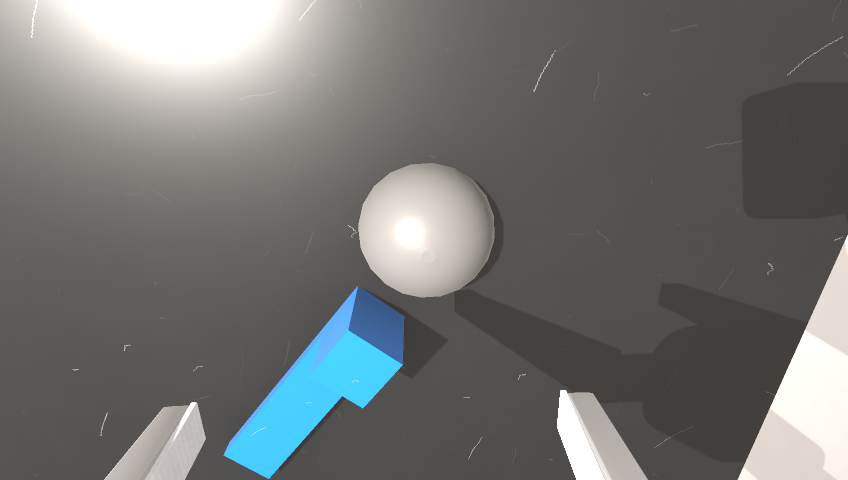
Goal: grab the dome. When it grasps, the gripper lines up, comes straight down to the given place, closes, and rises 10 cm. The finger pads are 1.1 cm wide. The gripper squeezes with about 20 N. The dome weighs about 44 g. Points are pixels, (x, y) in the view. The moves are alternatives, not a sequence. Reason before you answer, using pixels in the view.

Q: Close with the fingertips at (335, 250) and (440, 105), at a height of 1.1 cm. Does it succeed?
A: Way in: clear.
The fingers overlap it by 0.9 cm from their tips.
They only catch its edge, so the first finger pushes it aside.
Answer: No.

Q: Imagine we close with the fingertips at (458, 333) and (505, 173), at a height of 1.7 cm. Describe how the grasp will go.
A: Way in: clear.
The fingers overlap it by 0.8 cm from their tips.
They meet a corner or a slope.
That's too steep for friction to hold.
Answer: It slips out as the fingers close.
